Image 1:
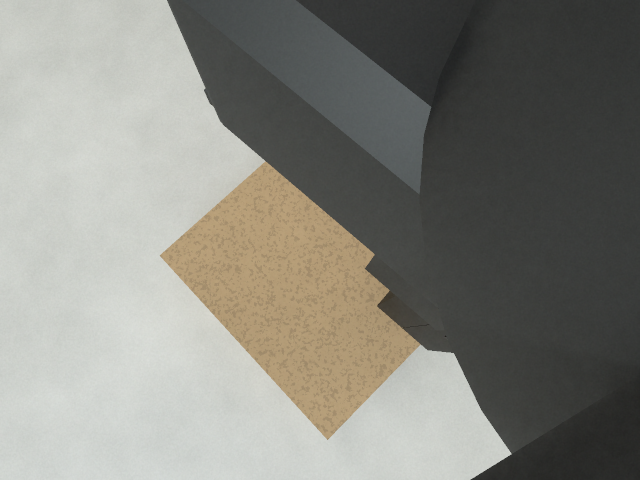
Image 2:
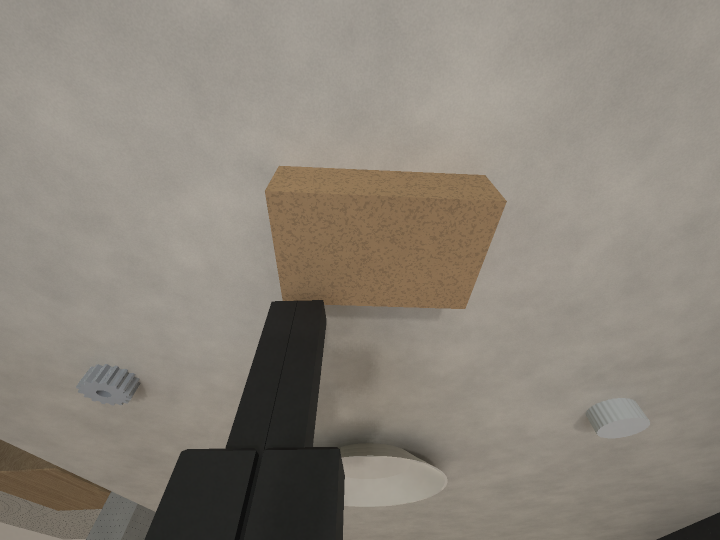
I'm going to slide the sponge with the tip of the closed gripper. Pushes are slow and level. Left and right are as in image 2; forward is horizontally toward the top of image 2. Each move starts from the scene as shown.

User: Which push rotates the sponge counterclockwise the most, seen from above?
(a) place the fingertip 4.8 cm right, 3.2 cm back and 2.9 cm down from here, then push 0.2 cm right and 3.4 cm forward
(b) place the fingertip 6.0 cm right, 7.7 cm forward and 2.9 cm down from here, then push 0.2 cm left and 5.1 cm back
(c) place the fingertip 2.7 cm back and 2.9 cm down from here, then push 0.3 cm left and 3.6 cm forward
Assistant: (a)

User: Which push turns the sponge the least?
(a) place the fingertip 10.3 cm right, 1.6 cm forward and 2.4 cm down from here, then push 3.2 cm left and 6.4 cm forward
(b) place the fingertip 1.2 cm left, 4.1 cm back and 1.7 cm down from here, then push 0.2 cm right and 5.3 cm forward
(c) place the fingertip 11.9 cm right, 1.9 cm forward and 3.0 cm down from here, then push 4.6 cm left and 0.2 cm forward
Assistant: (c)

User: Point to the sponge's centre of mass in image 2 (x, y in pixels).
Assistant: (378, 242)

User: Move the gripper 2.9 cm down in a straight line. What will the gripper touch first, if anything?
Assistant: The sponge

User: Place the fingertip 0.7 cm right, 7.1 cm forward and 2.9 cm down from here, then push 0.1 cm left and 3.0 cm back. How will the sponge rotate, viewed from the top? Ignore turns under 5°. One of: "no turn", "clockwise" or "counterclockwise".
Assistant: counterclockwise

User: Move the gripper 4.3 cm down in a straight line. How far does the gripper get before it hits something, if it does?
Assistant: About 1.2 cm

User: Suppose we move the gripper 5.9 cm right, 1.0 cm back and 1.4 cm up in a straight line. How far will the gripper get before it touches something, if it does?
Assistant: All the way

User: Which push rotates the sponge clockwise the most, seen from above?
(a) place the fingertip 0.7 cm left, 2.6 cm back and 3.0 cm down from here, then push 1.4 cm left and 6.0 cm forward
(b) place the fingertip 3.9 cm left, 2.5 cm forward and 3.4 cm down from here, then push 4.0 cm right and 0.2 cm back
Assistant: (a)

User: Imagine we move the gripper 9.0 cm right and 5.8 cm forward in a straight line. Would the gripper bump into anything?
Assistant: No.
